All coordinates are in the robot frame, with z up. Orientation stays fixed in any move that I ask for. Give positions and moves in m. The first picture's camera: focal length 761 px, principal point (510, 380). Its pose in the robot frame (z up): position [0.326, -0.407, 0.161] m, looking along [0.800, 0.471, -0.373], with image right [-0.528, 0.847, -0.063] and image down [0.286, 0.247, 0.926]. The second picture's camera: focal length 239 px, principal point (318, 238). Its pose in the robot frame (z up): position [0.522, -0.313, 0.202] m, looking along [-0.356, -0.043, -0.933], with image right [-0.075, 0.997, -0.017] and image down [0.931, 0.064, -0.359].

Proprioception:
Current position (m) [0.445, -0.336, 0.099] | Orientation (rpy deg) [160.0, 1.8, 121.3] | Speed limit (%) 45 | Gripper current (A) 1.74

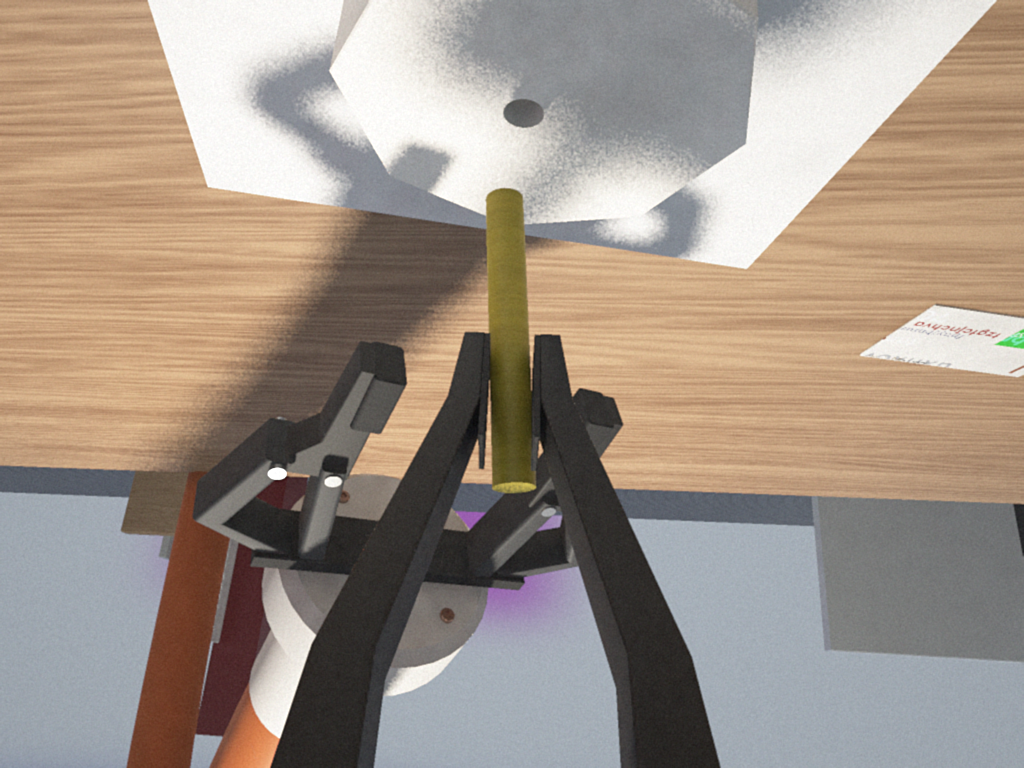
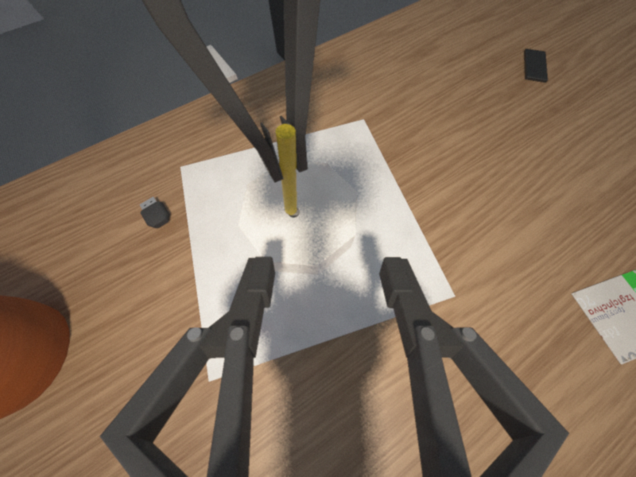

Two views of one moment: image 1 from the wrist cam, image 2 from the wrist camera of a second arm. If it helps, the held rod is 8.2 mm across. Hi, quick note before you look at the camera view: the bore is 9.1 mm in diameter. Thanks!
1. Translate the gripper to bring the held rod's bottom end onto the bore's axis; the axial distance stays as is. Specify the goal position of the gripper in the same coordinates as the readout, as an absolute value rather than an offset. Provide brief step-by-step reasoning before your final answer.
Now at [0.445, -0.336, 0.099]
Move by [-0.007, -0.001, 0.000]
x: 0.445 - 0.007 = 0.438
y: -0.336 - 0.001 = -0.337
z: 0.099 + 0.000 = 0.099
Answer: [0.438, -0.337, 0.099]
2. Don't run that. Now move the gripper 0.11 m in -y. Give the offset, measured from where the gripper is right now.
[0.000, -0.110, 0.000]
